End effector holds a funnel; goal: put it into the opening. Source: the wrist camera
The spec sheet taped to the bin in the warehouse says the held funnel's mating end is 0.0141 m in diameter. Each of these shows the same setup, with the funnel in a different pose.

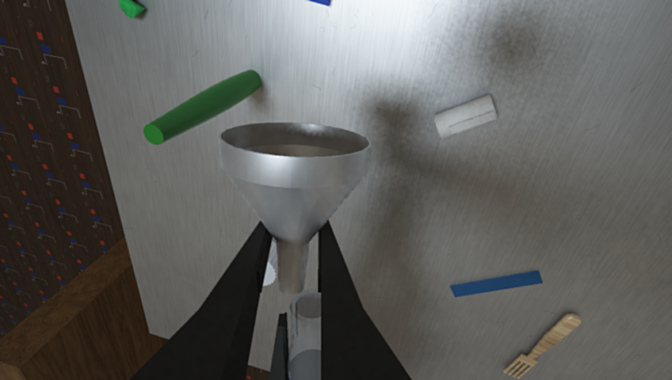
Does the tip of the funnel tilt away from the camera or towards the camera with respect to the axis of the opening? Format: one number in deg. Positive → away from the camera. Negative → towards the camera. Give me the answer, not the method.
-7

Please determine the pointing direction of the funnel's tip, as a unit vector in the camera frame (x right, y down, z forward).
[-0.07, 0.93, 0.36]

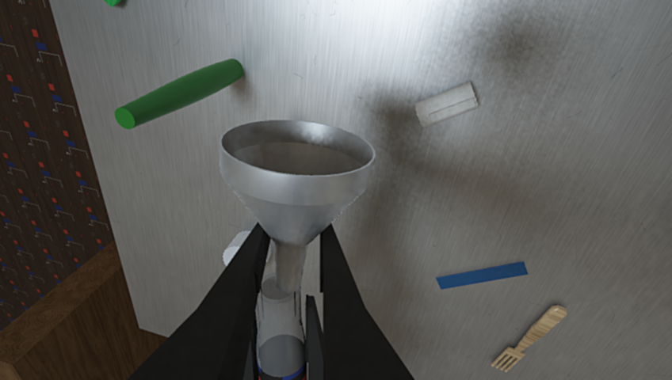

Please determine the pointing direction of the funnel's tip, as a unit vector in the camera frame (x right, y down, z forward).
[-0.12, 0.88, 0.45]

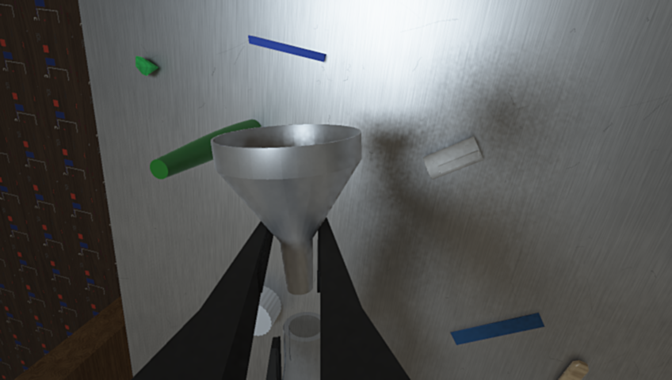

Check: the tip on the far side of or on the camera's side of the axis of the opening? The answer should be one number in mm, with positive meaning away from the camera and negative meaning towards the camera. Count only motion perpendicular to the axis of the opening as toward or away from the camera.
-1.1

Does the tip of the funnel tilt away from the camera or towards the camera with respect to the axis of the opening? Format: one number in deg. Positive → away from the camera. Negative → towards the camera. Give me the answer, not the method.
-1

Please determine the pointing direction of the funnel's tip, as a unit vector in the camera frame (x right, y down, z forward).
[0.04, 0.95, 0.30]

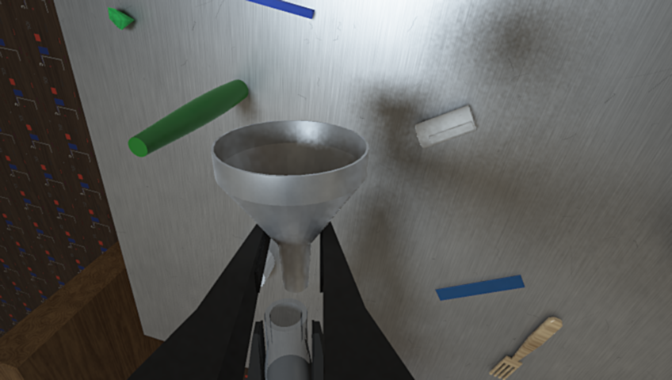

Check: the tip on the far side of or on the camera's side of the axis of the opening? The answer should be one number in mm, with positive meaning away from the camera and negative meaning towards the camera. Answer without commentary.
-1.4

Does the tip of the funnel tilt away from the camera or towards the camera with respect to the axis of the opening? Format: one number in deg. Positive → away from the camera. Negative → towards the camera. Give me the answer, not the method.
0

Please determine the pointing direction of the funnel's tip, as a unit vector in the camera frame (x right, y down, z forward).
[-0.03, 0.88, 0.47]

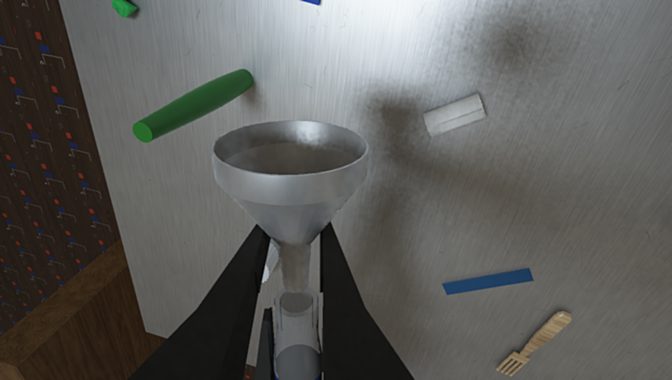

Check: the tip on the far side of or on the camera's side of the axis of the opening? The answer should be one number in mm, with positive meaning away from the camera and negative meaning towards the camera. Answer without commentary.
0.0

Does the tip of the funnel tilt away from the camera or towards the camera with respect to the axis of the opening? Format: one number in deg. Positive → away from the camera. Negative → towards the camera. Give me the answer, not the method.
0

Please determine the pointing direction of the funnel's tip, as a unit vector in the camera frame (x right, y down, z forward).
[-0.03, 0.88, 0.47]
